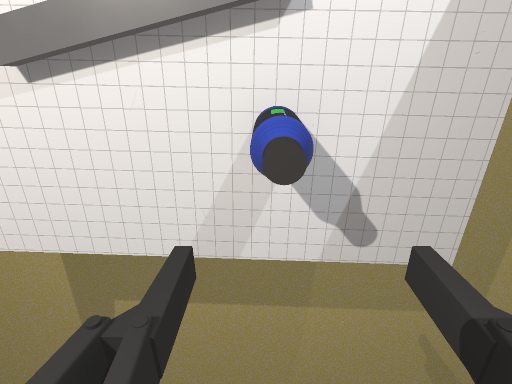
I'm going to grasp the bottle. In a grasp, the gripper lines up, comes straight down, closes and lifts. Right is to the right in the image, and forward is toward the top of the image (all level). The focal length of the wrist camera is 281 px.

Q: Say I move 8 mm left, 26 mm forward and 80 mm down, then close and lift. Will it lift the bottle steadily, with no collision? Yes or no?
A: Yes

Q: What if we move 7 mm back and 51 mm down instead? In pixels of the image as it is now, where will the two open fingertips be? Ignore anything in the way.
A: (213, 223) and (368, 223)

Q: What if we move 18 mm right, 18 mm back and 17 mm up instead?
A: (229, 320) and (460, 322)

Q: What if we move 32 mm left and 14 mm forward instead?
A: (124, 237) and (343, 237)

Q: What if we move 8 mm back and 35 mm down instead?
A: (208, 239) and (378, 239)

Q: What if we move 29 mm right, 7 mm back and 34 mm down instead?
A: (255, 238) and (427, 238)

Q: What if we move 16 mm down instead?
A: (201, 243) and (393, 244)

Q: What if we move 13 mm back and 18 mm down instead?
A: (203, 262) and (388, 263)

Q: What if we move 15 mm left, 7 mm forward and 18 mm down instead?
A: (172, 230) and (365, 230)
